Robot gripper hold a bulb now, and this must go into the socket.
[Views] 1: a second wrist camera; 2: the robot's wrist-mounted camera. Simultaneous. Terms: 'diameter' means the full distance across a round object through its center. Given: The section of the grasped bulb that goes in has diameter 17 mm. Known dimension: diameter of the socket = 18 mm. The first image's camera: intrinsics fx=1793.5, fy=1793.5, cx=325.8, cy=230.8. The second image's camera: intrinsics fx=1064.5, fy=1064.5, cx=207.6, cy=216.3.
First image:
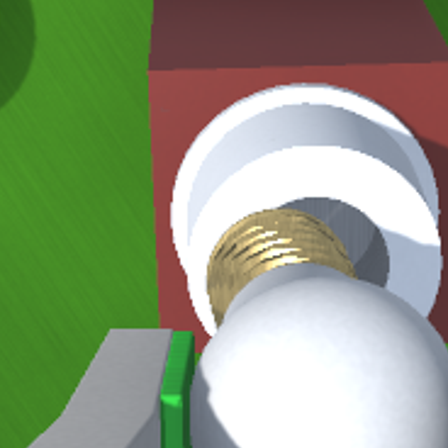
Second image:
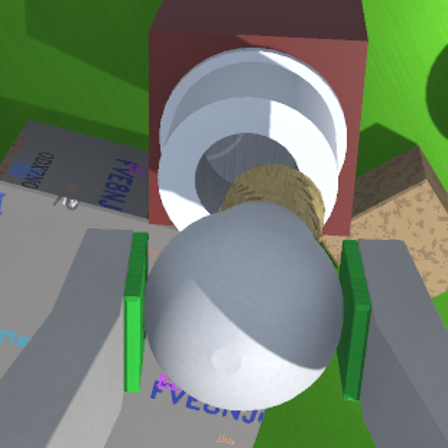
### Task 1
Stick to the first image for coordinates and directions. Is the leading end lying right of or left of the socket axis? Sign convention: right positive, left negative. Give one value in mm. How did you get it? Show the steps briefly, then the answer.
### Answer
Leading end at x=276, y=271, socket at x=314, y=267
Gap along the axis ≈ 5.7 mm
Pushed straight in, it lands at x=273, y=254
Its miss has a component of 38.5 px left
Scale that way ≈ 8.38 px/mm
Offset = 38.5 / 8.38 = 4.6 mm
Answer: -4.6

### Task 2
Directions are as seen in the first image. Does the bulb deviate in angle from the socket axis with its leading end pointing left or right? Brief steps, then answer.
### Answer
Leading end at x=276, y=271
30 mm back along its center line: x=318, y=391
If it were straight, that would be at x=289, y=380
The difference has a component of 27.0 px right
At about 9.93 px/mm, that's 27.0 / 9.93 = 2.7 mm
Its tail end leans asin(2.7 / 30) = 5° that way, so its leading end points left
Answer: left

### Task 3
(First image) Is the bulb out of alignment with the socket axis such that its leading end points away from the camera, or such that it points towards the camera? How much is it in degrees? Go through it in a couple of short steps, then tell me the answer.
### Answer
If it were straight, the bulb would be seen about 22° from end-on
It's seen about 25° from end-on
Its tail end leans 25 - 22 = 3° away from the camera, so its leading end points towards the camera
Answer: towards, 3°

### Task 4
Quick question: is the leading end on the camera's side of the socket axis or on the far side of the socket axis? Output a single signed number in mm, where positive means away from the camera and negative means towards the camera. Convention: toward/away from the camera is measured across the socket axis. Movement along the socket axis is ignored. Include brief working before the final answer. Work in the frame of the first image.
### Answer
The first image: leading end at x=276, y=271, socket at x=314, y=267
The second image: leading end at x=274, y=208, socket at x=247, y=182
Let g be the gap along the axis, d the offset away from the first image's camera, and s the offset to the right in the first image
s ≈ -4.6 mm
In the first image it looks -0.3 mm out along the axis: 0.37 g + 0.93 d + 0.03 s = -0.3
In the second image it looks 3.8 mm out along the axis: 0.42 g - 0.89 d + 0.17 s = 3.8
Solving: g = 5.7 mm, d = -2.4 mm
Answer: -2.4
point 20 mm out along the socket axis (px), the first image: x=326, y=334
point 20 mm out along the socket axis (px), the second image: x=240, y=237
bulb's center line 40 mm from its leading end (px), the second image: x=237, y=328
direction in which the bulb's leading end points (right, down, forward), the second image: [0.18, -0.40, 0.90]
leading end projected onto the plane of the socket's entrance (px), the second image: x=275, y=194
